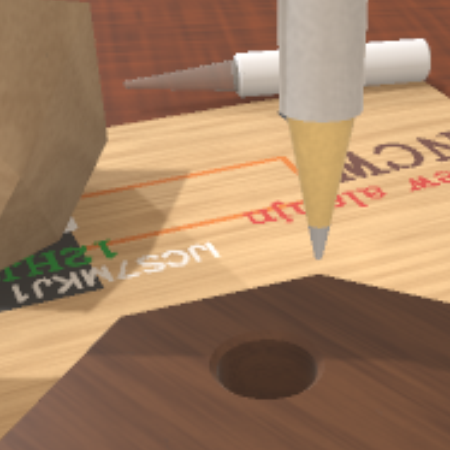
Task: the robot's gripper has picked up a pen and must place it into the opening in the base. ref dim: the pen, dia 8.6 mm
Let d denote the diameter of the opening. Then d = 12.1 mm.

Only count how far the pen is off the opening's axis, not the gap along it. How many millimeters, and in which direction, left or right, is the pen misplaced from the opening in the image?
5.9 mm, right

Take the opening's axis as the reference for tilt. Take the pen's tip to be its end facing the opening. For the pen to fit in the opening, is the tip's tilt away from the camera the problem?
No

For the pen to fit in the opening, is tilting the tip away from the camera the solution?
Yes

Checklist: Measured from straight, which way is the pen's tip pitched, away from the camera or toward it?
The tip is pitched 6° toward the camera.

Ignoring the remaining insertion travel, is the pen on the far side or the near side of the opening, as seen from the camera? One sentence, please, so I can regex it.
It is on the far side.
